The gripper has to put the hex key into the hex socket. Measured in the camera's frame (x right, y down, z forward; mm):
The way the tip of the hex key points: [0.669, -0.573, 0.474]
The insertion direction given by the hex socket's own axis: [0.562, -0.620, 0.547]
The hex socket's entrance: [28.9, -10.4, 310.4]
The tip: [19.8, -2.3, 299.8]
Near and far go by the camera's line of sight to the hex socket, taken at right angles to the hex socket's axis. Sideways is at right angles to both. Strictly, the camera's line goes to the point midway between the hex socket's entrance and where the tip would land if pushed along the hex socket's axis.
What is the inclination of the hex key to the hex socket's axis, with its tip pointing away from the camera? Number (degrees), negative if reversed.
-4
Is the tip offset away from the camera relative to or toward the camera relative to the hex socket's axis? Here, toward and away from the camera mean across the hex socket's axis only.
toward
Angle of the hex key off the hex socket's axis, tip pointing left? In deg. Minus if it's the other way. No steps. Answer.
-7
